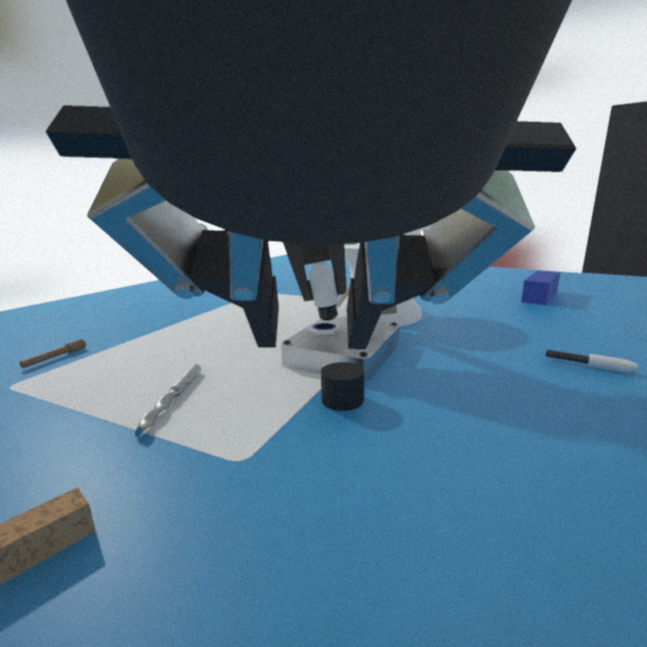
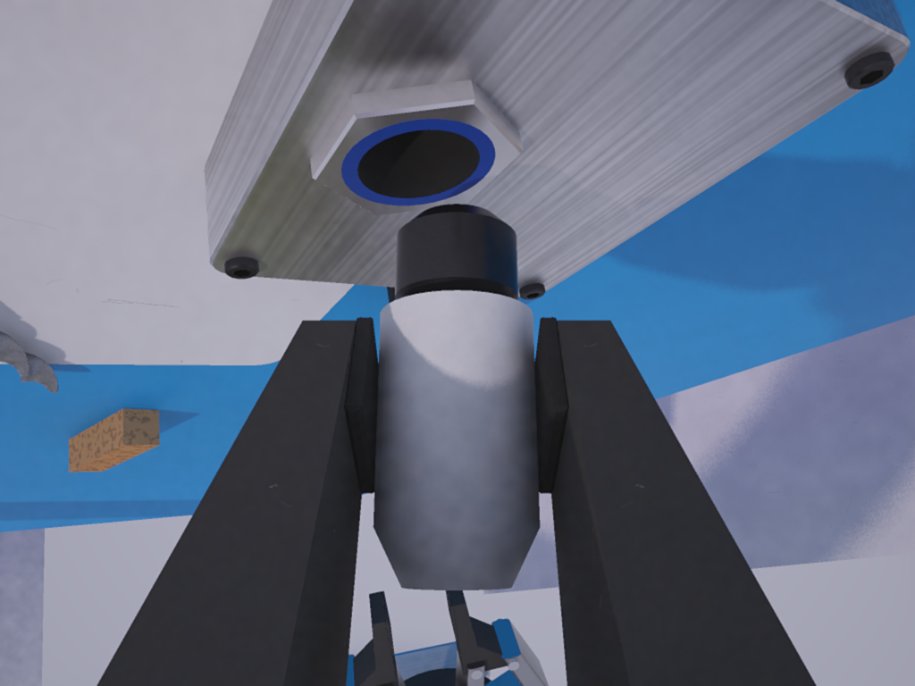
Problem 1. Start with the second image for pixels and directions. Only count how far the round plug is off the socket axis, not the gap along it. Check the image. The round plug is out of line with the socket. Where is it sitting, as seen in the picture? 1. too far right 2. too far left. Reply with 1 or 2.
1
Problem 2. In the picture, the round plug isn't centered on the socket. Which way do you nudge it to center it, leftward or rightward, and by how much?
Leftward, 3.9 mm
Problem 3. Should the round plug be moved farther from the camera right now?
No
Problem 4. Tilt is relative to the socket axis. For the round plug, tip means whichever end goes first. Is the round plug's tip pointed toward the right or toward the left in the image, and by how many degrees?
Toward the right, 9°
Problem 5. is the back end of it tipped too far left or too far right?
left
